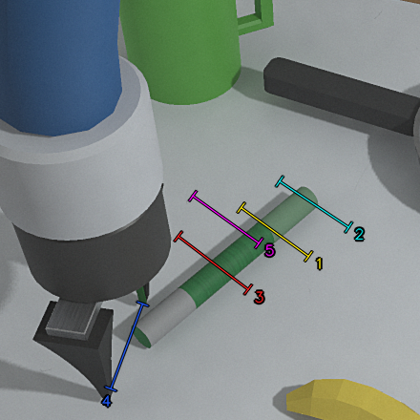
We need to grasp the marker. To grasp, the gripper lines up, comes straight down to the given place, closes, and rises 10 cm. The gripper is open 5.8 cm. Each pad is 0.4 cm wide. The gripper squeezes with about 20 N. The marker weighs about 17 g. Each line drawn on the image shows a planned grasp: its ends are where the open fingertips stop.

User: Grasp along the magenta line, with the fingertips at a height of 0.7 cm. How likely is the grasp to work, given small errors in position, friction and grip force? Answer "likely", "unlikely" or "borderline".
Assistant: unlikely
